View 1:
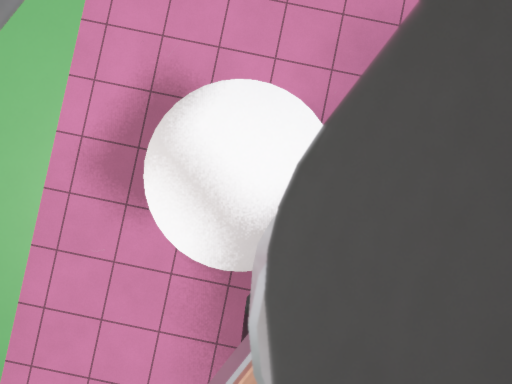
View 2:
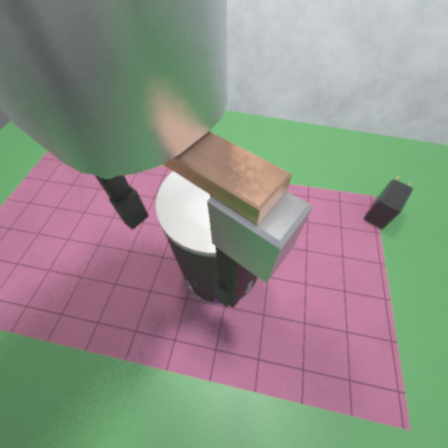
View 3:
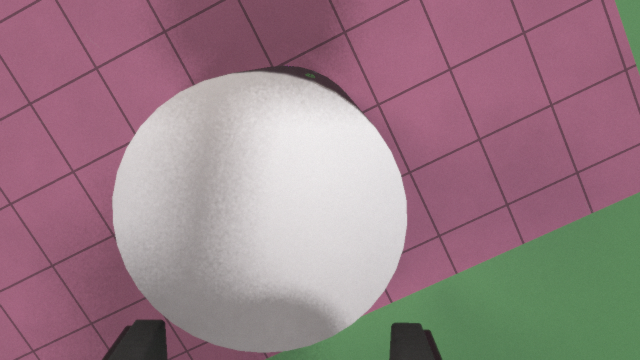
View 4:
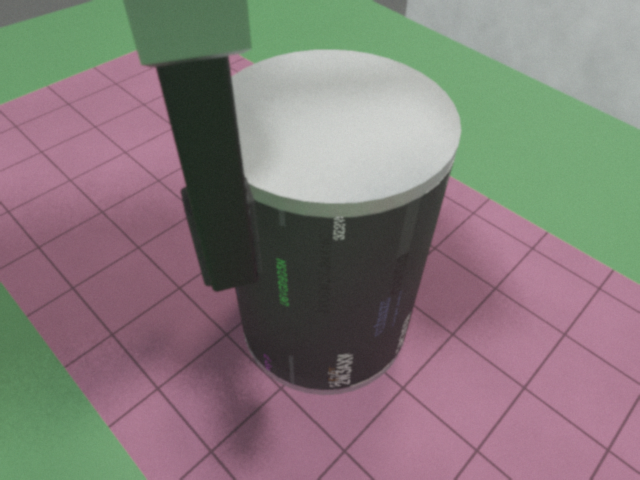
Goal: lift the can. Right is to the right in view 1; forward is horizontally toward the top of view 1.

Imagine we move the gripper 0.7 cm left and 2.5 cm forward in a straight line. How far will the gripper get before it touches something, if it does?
About 0.7 cm
